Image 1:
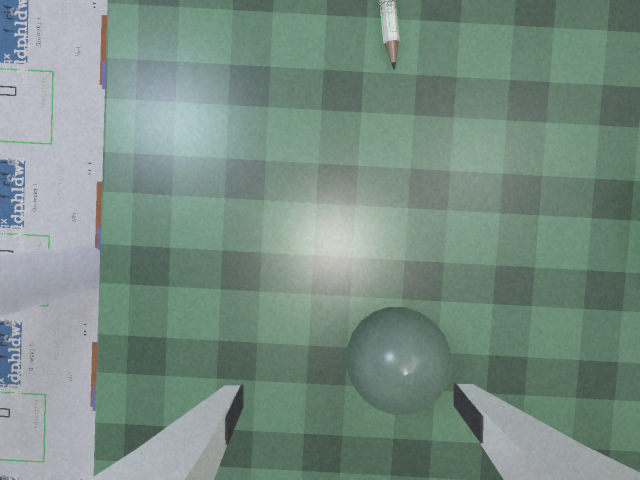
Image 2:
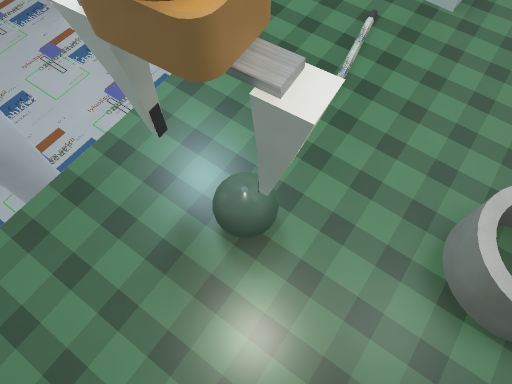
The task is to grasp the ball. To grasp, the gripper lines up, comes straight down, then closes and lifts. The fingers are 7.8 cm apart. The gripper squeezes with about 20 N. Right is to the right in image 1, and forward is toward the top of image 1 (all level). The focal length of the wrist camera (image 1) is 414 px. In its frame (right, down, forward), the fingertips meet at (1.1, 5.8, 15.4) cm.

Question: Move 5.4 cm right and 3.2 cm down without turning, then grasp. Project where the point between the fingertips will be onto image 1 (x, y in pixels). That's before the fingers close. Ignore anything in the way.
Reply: (464, 365)

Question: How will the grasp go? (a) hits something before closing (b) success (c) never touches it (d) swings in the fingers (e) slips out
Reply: a
